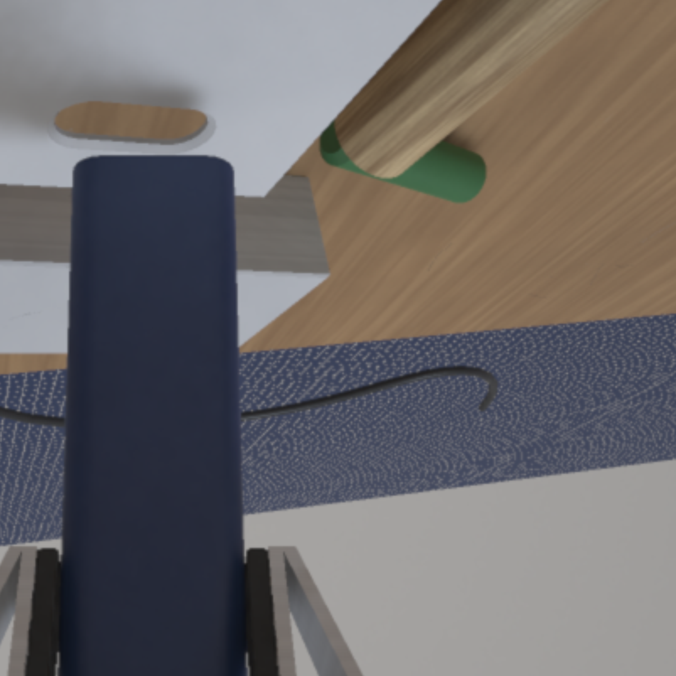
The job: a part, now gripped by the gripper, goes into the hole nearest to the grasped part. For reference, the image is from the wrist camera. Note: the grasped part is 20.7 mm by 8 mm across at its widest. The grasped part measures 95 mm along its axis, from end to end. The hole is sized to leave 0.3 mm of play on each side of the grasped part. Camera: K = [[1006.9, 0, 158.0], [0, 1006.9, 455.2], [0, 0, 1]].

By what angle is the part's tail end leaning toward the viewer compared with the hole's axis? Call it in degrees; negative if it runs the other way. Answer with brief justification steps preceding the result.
If it were straight, the part would be seen about 61° from end-on
It's seen about 57° from end-on
Its tail end leans 61 - 57 = 4° toward the viewer, so its tip points away from the viewer
Answer: 4

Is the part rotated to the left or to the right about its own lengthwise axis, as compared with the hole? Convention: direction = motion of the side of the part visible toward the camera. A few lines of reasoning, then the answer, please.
Across its tip, its midline runs from (73, 173) to (233, 173)
Matched to the hole, that would run from (76, 156) to (225, 189)
So it's rolled about 21° to the left
Answer: left

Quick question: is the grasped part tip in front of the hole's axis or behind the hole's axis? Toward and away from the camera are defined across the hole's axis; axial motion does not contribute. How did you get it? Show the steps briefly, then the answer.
Tip at (153, 173), hole at (133, 129)
Gap along the axis ≈ 8.3 mm
Pushed straight in, it lands at (143, 116)
Its miss has a component of 10.9 px toward the viewer
Scale that way ≈ 4.23 px/mm
Offset = 10.9 / 4.23 = 2.6 mm
Answer: in front

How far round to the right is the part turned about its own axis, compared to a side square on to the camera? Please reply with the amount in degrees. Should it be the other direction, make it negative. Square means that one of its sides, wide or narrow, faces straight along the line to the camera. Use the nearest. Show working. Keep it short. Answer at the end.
Across its tip, its midline runs from (73, 173) to (233, 173)
Square to the camera, that would run from (73, 173) to (233, 173)
So it's rolled about 0°
Answer: 0

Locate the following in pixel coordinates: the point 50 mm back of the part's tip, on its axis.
(152, 557)

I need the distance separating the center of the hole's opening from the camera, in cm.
14.0 cm

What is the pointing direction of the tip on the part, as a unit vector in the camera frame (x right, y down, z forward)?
[0.00, -0.95, 0.30]

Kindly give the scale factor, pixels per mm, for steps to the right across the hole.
7.6

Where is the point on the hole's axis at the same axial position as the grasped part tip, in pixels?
(143, 185)
